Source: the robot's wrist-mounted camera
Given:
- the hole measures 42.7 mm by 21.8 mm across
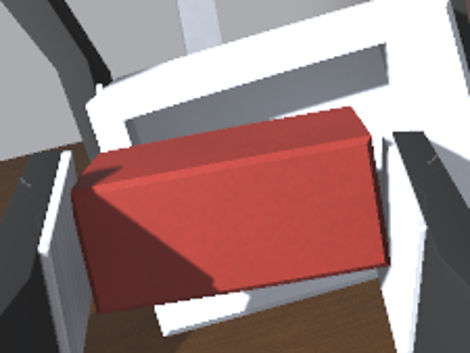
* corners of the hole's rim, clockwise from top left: [123, 120], [386, 41], [421, 174], [165, 248]
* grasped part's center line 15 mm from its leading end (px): [232, 207]
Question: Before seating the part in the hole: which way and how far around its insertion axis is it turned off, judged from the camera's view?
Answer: clockwise 6°
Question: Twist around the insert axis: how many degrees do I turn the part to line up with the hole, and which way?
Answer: 6°, counterclockwise
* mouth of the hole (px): [274, 147]
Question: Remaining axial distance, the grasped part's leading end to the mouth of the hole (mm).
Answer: Hard to tell from nearly end-on: about 1 to 16 mm. A side view would help.
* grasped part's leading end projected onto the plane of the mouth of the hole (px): [235, 169]
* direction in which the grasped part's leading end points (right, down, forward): [0.11, -0.27, 0.95]
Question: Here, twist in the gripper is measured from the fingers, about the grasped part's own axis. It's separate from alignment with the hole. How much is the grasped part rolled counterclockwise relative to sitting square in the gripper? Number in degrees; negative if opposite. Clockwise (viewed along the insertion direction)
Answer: 8
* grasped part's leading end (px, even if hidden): [235, 181]
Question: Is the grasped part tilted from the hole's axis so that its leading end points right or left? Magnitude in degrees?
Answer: 1° right
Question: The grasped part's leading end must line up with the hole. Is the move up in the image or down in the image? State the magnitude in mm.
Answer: 3.7 mm up
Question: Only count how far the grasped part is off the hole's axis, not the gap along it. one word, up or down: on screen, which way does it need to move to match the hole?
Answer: up
